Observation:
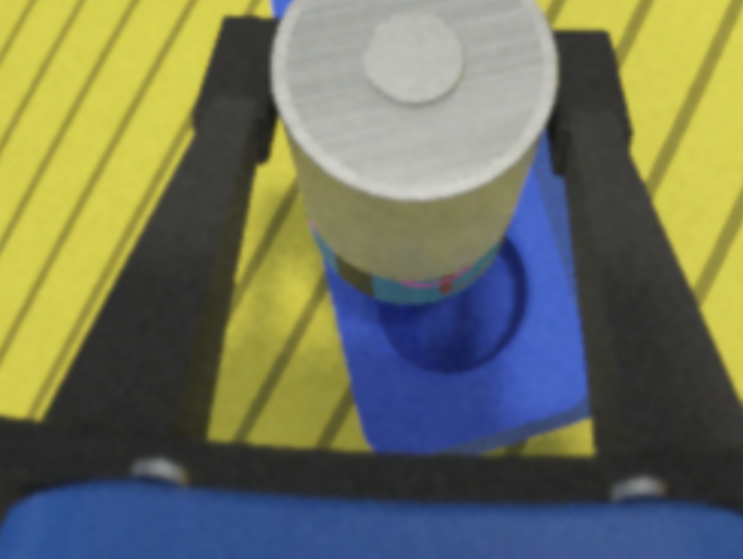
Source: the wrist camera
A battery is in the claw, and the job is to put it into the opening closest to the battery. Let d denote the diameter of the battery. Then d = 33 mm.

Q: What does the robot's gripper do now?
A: Tilt the battery's tail end 13° down in the image and 23° away from the camera, pivoting on its tip. Move the battery 0.0120 m down in the image and 0.0110 m away from the camera. Then guide it straight in.
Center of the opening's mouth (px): [446, 292]
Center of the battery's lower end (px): [409, 206]
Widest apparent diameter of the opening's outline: 163 px
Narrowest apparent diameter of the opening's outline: 149 px
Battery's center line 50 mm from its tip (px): [413, 96]
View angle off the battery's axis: 16°
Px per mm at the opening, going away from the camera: 4.4
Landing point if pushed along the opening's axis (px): [514, 256]
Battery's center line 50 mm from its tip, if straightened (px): [240, 122]
